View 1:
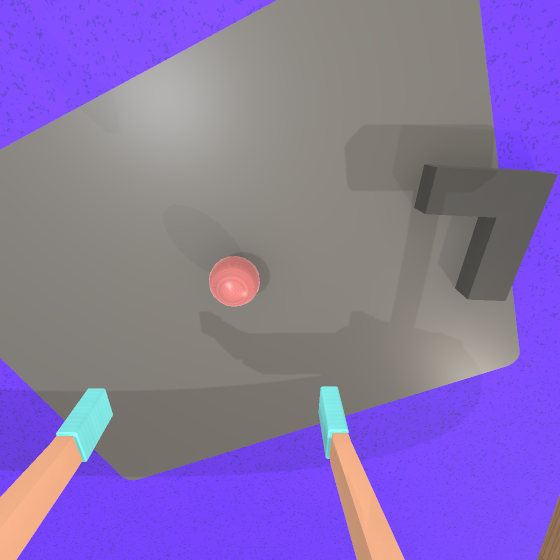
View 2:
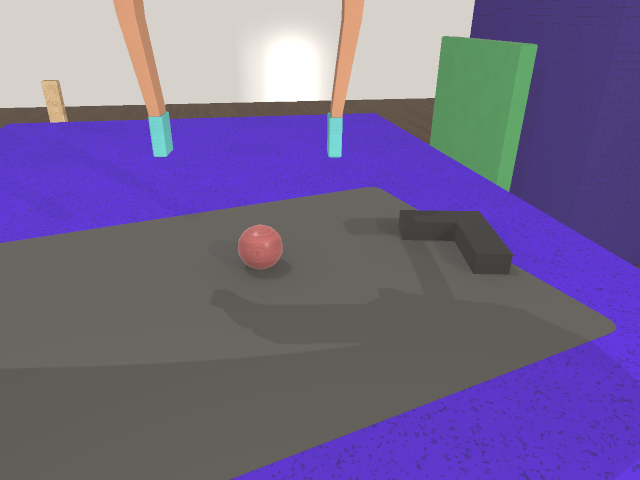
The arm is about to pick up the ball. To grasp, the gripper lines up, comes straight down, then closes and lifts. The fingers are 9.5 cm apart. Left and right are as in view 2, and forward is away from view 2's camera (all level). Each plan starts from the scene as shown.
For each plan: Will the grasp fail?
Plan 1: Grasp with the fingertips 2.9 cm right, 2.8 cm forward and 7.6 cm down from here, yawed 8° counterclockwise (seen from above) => No.
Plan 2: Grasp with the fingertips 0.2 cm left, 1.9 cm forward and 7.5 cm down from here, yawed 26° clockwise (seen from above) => No.
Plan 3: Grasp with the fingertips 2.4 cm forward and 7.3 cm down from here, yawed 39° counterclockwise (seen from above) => No.
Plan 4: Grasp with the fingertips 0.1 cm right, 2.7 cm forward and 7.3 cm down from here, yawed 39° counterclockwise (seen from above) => No.
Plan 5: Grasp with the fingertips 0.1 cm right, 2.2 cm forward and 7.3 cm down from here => No.
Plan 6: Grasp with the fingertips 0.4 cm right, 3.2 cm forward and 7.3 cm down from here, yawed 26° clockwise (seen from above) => No.
